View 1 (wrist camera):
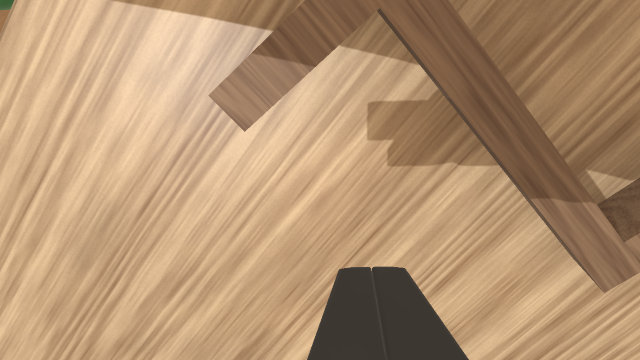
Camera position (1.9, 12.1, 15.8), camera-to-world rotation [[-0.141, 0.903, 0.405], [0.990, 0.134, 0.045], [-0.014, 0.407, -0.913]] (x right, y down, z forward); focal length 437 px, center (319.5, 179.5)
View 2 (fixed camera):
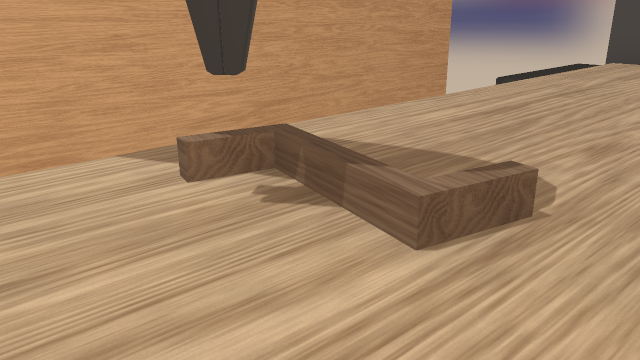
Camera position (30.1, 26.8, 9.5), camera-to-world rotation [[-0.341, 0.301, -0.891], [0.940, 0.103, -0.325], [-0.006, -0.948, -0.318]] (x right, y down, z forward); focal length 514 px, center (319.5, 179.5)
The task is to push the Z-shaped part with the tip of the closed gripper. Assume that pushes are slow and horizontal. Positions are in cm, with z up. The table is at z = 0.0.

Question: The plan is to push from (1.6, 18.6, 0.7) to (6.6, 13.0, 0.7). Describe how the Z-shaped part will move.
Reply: It slides, and turns counterclockwise by about 35° (seen from above).
